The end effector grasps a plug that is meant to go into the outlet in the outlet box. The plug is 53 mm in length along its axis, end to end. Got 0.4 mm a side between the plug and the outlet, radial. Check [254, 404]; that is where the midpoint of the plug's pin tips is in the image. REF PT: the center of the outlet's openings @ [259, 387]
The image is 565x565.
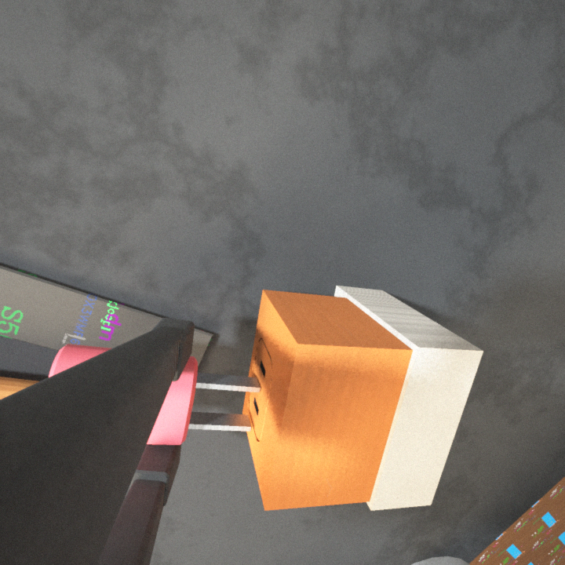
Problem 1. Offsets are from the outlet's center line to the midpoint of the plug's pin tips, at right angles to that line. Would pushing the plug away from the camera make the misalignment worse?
Yes
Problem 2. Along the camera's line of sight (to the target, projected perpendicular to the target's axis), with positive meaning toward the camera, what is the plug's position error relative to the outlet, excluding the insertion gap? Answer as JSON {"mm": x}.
{"mm": -3}
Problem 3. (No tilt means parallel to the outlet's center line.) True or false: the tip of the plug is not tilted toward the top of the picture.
True
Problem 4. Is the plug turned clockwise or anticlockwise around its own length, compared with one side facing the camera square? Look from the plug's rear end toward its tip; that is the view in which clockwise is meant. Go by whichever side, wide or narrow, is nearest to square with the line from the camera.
Clockwise
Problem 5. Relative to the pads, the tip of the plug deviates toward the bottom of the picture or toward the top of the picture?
Down
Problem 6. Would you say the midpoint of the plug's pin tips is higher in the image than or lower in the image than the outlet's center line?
Lower
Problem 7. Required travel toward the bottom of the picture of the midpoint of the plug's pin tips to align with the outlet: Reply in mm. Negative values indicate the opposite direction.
-5
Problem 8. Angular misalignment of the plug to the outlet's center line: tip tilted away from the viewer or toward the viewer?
Away
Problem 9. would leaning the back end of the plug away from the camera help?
yes
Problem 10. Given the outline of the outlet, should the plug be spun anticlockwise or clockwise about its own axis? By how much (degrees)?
3 degrees clockwise
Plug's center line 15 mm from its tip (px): [204, 400]
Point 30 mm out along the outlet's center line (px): [152, 385]
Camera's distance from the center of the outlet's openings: 11.2 cm
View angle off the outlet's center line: 76 degrees
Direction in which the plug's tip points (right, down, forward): [0.94, 0.16, 0.30]
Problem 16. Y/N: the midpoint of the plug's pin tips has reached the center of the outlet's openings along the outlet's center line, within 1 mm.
Yes
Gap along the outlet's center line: 1 mm
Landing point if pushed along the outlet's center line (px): [256, 404]
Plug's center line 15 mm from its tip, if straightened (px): [203, 403]
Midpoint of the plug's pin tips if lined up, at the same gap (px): [257, 387]
